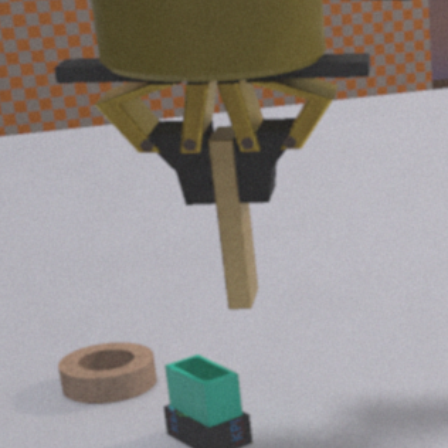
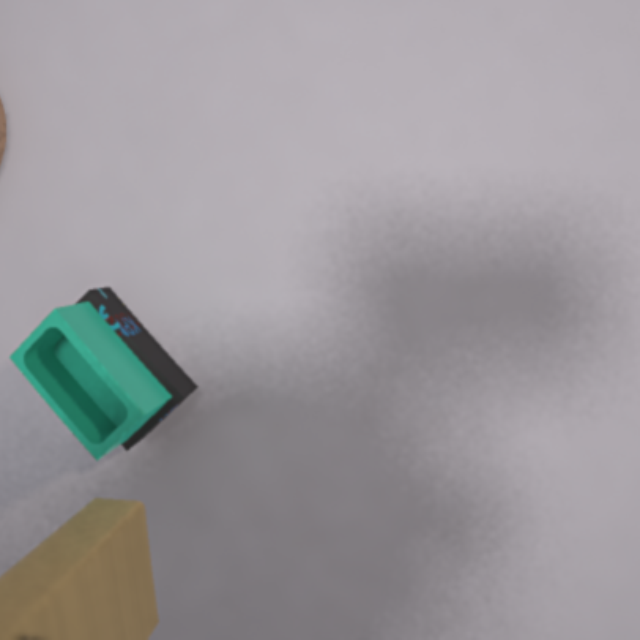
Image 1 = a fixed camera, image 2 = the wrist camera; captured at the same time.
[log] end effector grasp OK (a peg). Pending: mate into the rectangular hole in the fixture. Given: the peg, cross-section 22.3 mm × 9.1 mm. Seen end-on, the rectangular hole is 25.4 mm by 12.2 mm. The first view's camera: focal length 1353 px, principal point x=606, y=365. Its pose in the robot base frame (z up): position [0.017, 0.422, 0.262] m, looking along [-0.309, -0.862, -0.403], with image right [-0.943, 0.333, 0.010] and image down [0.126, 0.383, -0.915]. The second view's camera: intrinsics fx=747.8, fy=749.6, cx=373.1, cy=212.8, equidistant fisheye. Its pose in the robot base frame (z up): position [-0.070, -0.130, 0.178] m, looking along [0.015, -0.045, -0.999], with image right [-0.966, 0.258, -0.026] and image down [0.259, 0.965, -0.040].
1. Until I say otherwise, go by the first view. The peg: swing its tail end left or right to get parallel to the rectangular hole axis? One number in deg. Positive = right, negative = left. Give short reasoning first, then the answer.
Tip at x=243, y=299
50 mm back along its center line: x=229, y=175
If it were straight, that would be at x=230, y=175
The difference has a component of 1.2 px left
At about 2.75 px/mm, that's 1.2 / 2.75 = 0.4 mm
Its tail end leans asin(0.4 / 50) = 0° that way
So: 0
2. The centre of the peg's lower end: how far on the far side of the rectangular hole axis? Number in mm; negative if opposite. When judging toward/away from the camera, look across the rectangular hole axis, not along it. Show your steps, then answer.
The first view: tip at x=243, y=299, rectangular hole at x=201, y=368
The second view: tip at x=126, y=562, rectangular hole at x=73, y=385
Let g be the gap along the axis, d the offset away from the first view's camera, and s the offset to the right in the first view
s ≈ 19.4 mm
In the first view it looks 25.2 mm out along the axis: 0.92 g + 0.39 d - 0.01 s = 25.2
In the second view it looks 29.1 mm across the axis (down is positive): -0.98 d + 0.21 s = 29.1
Solving: g = 38.4 mm, d = -25.5 mm
So: -25.5
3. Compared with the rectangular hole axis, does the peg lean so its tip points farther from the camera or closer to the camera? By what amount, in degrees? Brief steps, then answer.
If it were straight, the peg would be seen about 70° from end-on
It's seen about 69° from end-on
Its tail end leans 70 - 69 = 1° closer to the camera, so its tip points farther from the camera
So: farther, 1 deg
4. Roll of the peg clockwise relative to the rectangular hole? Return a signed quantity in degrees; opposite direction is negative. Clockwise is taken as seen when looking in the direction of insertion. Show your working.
Across its tip, its midline runs from x=232, y=299 to x=254, y=298
Matched to the rectangular hole, that would run from x=234, y=302 to x=252, y=296
So it's rolled about 42° clockwise
So: 42
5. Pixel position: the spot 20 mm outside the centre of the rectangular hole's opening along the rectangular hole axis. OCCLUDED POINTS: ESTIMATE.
x=195, y=324
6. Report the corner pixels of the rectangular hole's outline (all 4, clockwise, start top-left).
x=171, y=364, x=197, y=356, x=231, y=372, x=205, y=381
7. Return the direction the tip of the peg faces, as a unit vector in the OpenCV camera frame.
[0.00, 0.91, 0.41]
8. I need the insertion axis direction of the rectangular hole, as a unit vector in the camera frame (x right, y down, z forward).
[-0.01, 0.92, 0.40]
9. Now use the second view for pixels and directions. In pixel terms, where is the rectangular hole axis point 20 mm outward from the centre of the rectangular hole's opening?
x=31, y=404
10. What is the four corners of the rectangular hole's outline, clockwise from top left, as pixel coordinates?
x=53, y=321, x=132, y=413, x=95, y=449, x=19, y=358
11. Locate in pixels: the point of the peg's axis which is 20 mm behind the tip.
x=77, y=618
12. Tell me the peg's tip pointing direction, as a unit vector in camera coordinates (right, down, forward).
[0.03, 0.03, 1.00]
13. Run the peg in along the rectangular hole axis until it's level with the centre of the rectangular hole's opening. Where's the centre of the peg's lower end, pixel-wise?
x=187, y=489
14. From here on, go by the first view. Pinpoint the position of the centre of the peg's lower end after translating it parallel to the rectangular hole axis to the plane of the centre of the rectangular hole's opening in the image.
x=253, y=388
